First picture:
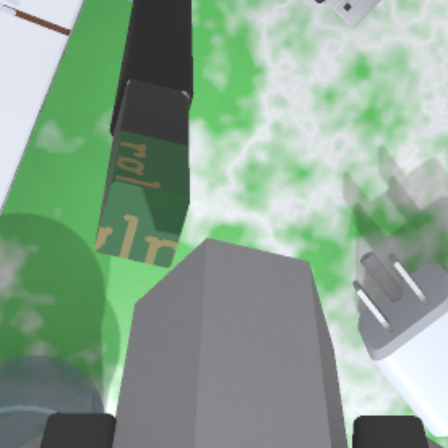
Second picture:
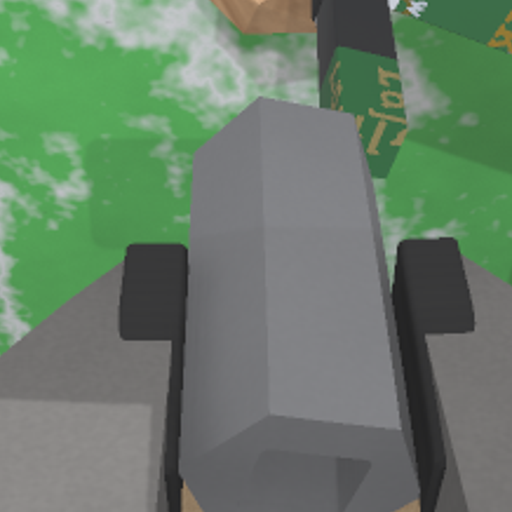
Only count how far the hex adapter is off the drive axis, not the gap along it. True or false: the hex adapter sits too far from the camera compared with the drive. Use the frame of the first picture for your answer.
True
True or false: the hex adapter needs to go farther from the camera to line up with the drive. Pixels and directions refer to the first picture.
False
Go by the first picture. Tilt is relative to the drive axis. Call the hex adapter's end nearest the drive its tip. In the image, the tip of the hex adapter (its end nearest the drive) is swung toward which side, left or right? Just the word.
right
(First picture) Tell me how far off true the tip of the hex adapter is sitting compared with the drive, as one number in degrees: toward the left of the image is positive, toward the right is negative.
-3°
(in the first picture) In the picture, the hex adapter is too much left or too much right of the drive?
Too much right
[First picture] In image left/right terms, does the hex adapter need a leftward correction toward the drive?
Yes
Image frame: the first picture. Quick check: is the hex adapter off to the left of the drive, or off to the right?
It's off to the right.
